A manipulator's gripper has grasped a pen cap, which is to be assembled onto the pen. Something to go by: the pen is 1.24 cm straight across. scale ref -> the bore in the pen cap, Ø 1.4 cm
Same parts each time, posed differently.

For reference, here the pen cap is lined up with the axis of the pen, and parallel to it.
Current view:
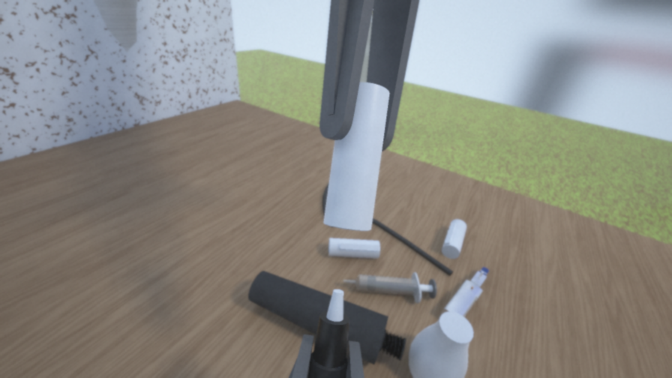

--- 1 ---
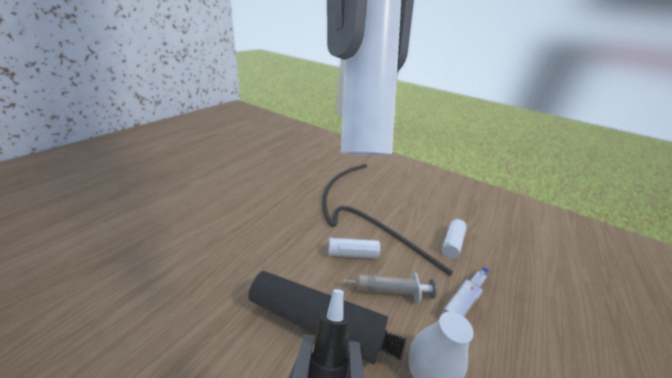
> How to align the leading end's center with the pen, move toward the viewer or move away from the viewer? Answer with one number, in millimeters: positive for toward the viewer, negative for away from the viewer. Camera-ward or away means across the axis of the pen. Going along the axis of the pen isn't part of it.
-5.8
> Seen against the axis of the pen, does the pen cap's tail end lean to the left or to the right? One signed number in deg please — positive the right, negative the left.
-5
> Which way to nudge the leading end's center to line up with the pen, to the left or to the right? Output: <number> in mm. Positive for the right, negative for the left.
-3.3
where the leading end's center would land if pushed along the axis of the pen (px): (346, 298)
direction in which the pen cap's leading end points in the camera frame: [-0.04, 1.00, 0.08]

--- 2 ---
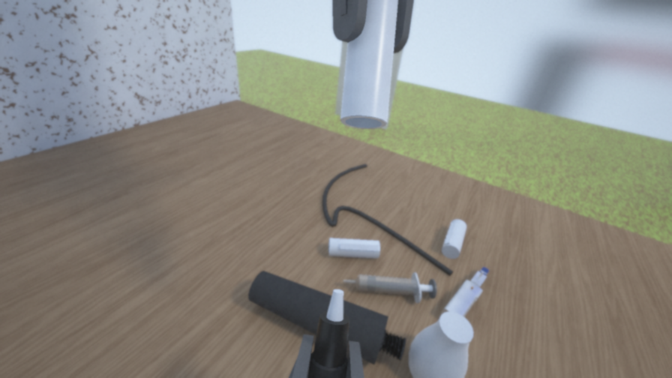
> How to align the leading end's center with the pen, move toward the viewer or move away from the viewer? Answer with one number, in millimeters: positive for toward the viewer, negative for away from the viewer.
2.3
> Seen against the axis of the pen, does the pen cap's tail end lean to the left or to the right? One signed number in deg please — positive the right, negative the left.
-2
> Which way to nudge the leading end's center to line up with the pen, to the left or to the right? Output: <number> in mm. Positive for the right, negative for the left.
-0.8
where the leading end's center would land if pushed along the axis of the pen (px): (340, 289)
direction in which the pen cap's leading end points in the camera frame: [-0.09, 1.00, -0.03]

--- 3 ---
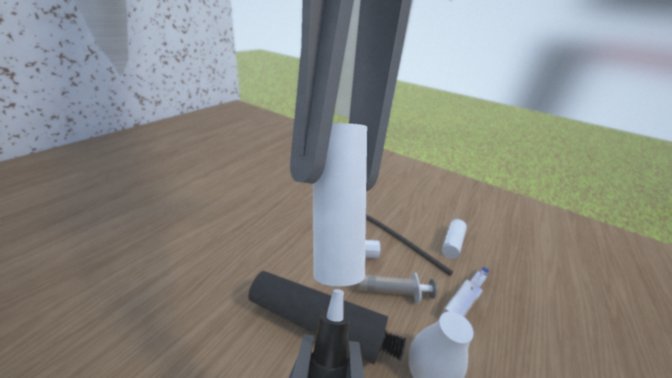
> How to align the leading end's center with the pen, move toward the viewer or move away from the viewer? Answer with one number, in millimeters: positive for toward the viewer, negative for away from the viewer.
-7.2
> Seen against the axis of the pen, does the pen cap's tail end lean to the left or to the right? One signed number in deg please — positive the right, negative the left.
-7
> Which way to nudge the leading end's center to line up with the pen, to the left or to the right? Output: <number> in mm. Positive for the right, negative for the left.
0.5
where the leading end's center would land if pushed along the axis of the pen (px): (336, 298)
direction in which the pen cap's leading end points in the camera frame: [0.00, 1.00, 0.09]
